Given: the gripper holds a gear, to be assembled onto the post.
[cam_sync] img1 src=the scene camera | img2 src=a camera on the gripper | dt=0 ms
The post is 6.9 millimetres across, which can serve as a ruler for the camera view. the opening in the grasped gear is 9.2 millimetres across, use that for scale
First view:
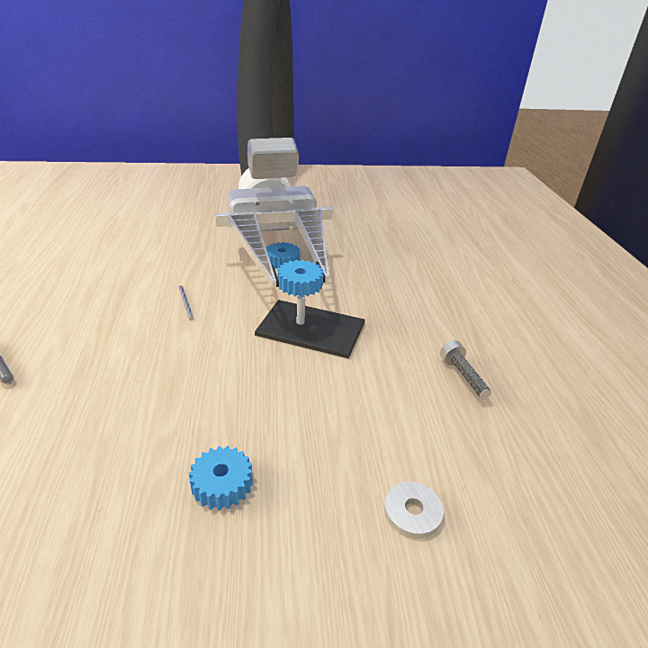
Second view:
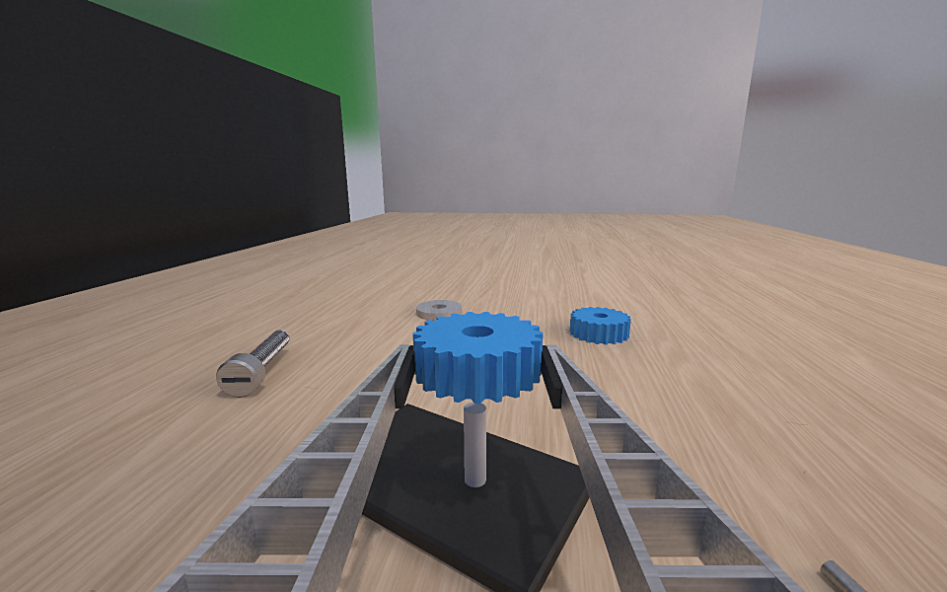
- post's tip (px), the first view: [301, 297]
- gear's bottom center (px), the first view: [300, 284]
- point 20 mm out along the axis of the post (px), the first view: [301, 276]
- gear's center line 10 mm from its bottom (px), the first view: [300, 274]
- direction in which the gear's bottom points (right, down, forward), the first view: [-0.05, 0.80, 0.60]
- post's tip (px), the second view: [474, 407]
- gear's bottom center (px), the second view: [477, 371]
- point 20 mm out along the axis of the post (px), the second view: [474, 346]
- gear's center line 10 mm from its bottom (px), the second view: [477, 339]
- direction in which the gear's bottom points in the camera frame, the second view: [0.01, 0.96, 0.27]
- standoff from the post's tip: 0.0122 m
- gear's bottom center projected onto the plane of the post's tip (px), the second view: [478, 408]
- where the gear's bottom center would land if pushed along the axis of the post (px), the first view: [300, 297]
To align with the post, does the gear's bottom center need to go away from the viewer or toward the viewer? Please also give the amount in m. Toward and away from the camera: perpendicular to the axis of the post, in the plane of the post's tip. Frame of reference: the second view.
0.0004 m away
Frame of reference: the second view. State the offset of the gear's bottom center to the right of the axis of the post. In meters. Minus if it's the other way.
0.0010
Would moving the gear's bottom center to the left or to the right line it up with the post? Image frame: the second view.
left
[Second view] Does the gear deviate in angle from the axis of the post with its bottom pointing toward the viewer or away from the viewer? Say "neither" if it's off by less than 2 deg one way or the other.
neither
